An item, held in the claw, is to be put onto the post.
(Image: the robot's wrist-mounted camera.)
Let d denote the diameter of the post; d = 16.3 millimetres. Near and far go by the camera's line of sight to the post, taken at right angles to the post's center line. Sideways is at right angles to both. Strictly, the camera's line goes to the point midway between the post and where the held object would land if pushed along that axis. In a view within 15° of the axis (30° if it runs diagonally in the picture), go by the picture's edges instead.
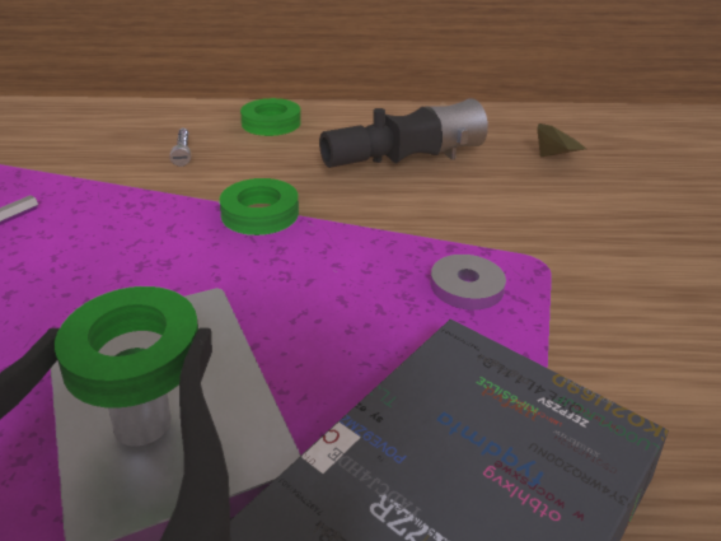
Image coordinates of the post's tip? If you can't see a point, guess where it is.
(131, 363)
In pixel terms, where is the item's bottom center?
(132, 356)
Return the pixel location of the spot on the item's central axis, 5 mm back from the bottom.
(130, 342)
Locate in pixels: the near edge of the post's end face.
(134, 378)
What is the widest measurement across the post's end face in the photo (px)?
48 px
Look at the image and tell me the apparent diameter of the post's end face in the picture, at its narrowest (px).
30 px
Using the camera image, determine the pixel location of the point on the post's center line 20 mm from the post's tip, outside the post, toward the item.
(120, 305)
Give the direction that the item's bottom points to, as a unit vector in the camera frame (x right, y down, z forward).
[0.00, 0.88, 0.48]
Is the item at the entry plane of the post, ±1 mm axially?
Yes
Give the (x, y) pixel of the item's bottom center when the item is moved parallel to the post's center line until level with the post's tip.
(133, 358)
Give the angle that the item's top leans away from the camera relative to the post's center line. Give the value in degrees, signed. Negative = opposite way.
0
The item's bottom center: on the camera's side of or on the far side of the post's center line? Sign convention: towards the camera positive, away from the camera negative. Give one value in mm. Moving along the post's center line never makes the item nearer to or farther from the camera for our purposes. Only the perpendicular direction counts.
-1.7
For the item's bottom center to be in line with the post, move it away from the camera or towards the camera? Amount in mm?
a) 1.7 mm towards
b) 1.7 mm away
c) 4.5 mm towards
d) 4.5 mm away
a
